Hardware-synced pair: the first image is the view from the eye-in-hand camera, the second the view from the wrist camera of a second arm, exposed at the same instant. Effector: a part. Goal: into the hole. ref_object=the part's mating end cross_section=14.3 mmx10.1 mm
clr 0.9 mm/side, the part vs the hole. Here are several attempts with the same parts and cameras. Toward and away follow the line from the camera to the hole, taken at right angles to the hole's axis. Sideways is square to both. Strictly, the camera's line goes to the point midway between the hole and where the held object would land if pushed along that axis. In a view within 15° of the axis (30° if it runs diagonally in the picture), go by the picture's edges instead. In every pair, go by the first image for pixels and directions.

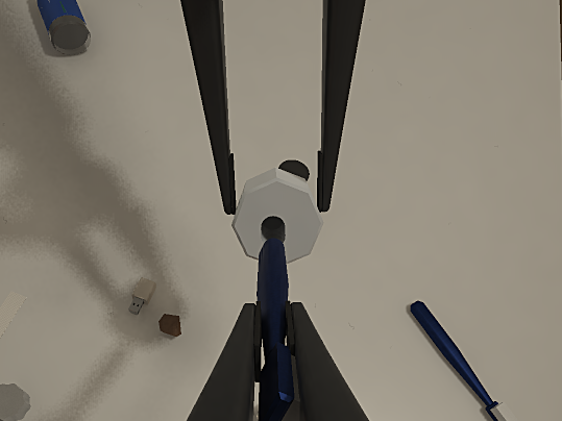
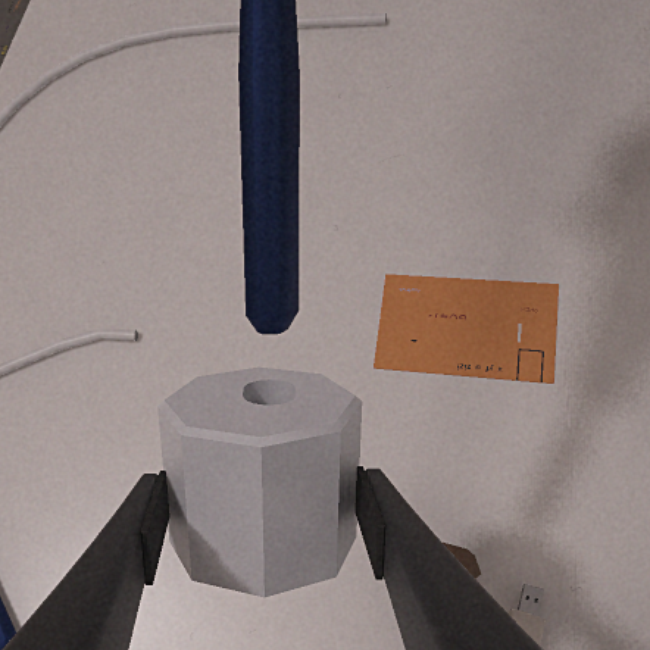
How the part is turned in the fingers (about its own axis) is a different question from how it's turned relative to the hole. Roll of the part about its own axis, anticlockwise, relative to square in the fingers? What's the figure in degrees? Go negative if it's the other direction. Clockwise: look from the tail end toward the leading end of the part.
-27

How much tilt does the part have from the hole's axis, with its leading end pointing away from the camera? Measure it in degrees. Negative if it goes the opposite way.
0

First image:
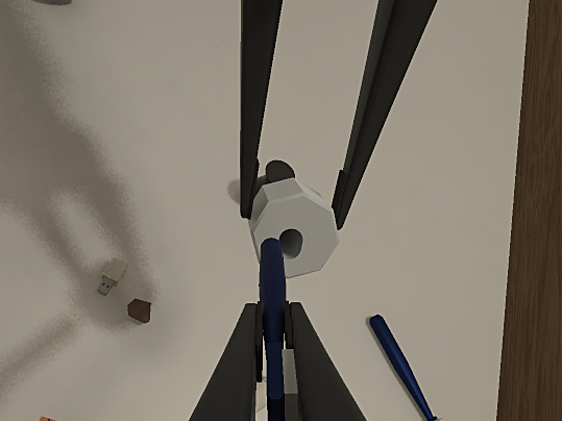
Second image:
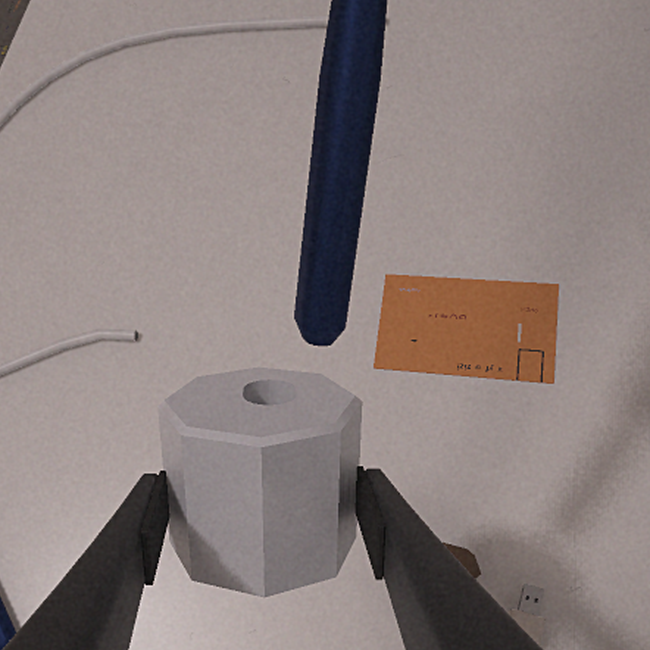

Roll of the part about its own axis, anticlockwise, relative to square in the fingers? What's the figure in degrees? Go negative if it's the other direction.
0

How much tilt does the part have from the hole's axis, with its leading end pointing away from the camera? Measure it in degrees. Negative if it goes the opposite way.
4

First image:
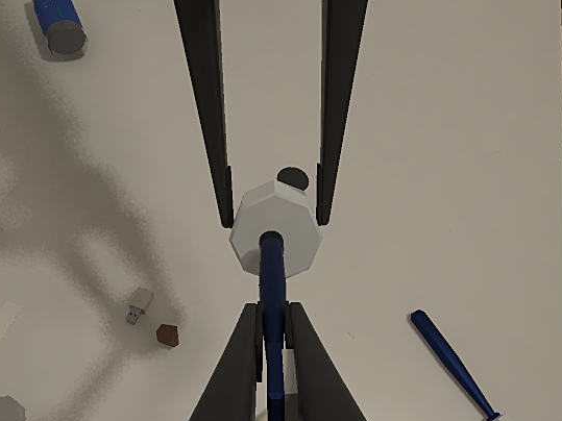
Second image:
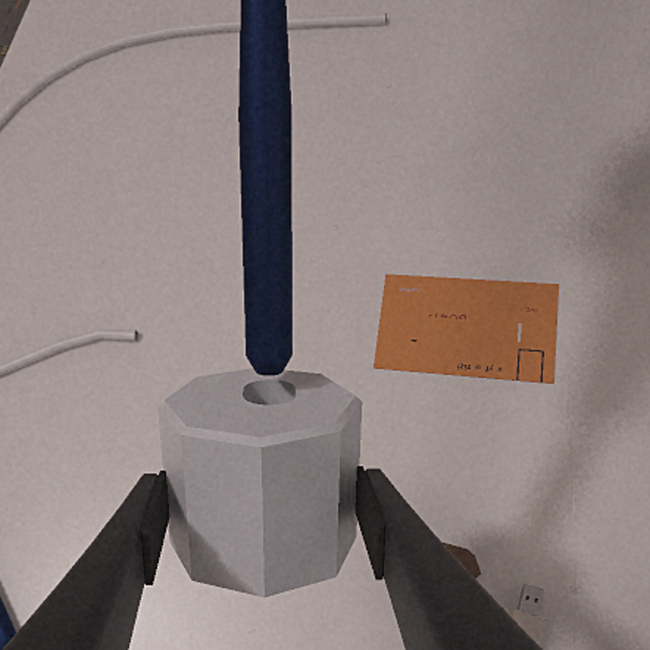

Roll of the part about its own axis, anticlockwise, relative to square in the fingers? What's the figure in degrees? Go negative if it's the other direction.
0

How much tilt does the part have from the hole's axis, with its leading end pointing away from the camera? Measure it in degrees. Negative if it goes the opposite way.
0

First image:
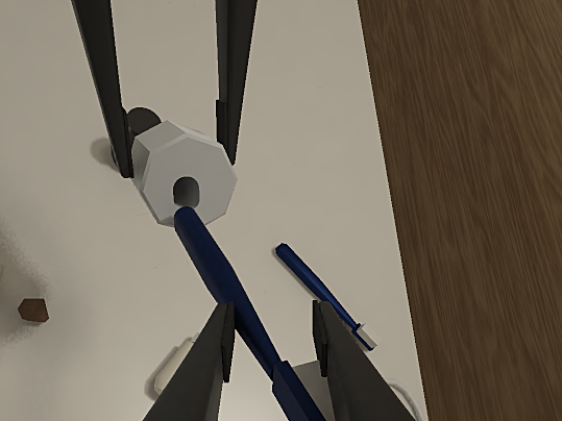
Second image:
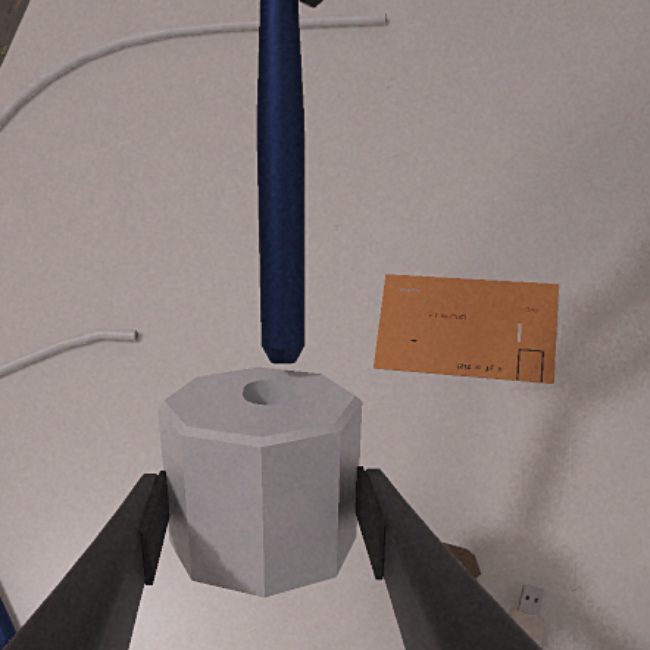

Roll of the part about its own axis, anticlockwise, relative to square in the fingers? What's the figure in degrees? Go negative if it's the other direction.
-5

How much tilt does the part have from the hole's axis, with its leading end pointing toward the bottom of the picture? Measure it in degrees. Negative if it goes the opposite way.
-8

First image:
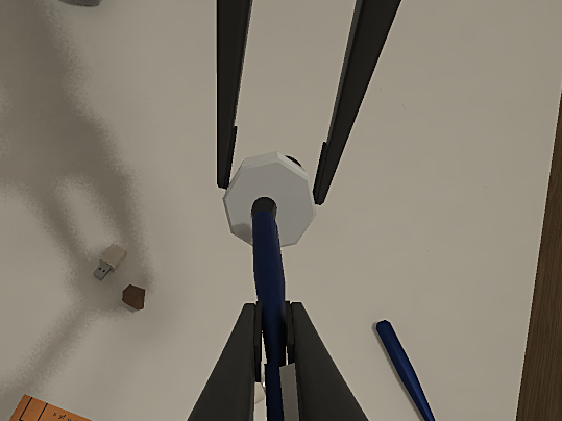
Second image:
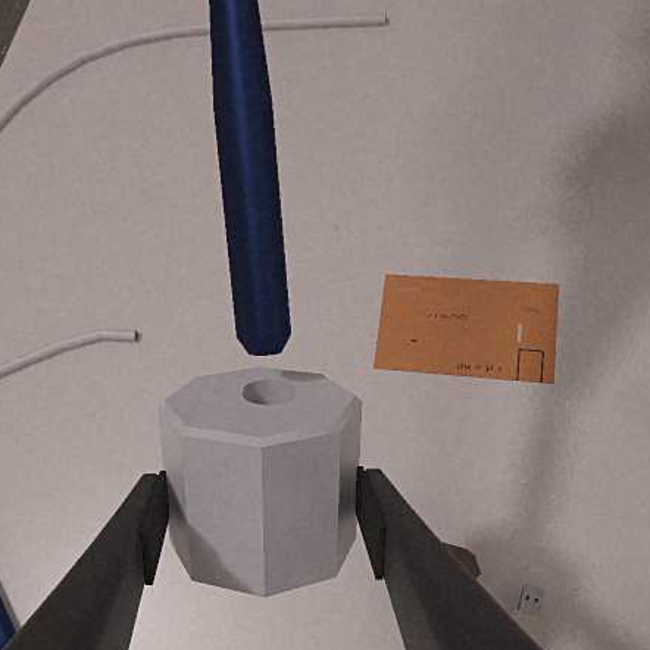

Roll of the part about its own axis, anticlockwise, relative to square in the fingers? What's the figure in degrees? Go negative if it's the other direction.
19

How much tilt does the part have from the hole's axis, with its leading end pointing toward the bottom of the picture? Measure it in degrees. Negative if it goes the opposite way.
-11
